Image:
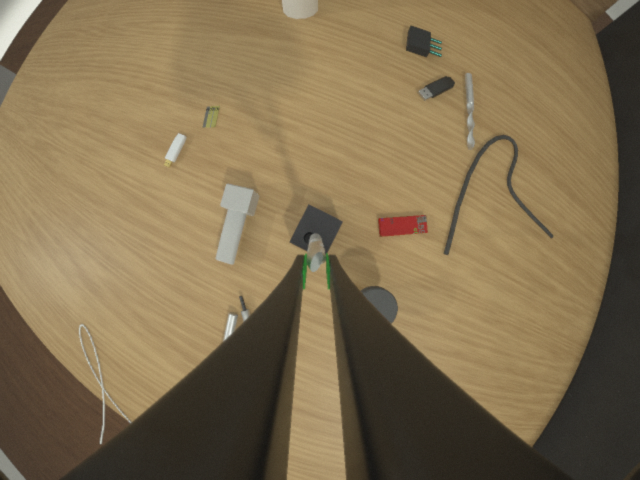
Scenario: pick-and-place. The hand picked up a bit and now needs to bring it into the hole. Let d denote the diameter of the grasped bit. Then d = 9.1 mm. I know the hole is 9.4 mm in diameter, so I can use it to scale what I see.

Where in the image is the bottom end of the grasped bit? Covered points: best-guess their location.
(315, 239)
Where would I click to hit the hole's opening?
(309, 237)
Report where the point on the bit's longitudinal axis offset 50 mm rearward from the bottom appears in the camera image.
(315, 246)
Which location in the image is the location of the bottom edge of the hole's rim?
(309, 243)
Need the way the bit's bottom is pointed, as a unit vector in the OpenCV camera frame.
[-0.01, -0.08, 1.00]
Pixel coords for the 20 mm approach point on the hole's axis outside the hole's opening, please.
(308, 237)
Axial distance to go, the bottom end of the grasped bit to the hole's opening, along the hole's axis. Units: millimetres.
Unclear from nearly end-on: about 0 to 14 mm. A look from the side would settle it.
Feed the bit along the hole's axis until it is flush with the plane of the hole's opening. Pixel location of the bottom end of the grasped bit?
(315, 239)
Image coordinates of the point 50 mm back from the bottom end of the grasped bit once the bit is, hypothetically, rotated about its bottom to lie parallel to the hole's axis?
(315, 236)
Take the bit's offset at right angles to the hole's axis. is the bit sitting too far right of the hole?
yes
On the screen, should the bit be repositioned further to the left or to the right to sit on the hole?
It should be repositioned further to the left.
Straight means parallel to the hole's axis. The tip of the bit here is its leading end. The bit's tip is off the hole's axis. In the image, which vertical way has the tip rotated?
Up
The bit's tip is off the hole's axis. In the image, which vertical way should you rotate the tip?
Down
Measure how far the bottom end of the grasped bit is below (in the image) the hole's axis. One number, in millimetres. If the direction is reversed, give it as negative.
1.0
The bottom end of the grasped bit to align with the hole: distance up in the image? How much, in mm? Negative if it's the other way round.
1.0
